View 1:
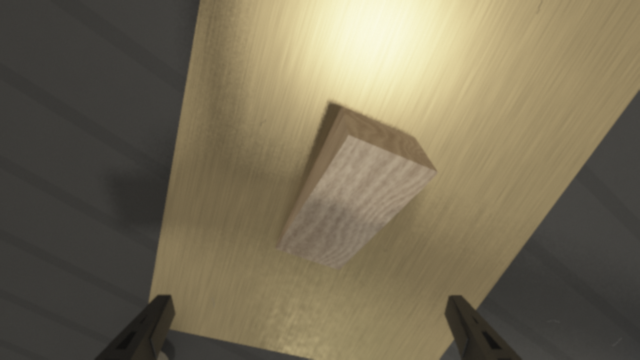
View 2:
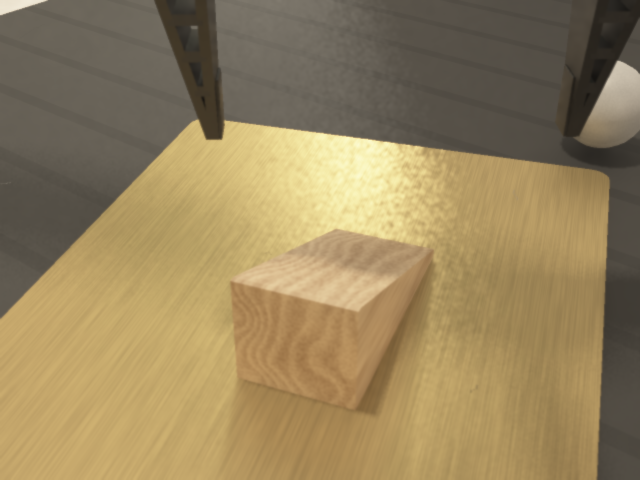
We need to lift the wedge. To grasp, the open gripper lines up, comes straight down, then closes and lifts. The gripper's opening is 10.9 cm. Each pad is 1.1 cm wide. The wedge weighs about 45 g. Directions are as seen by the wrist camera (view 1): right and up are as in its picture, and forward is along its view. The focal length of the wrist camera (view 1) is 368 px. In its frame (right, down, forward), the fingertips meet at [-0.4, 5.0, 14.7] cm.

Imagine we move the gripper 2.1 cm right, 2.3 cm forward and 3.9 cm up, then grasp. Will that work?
No

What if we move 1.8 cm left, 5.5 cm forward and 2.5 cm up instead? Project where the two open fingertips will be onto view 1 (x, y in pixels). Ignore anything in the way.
[180, 224] and [379, 226]
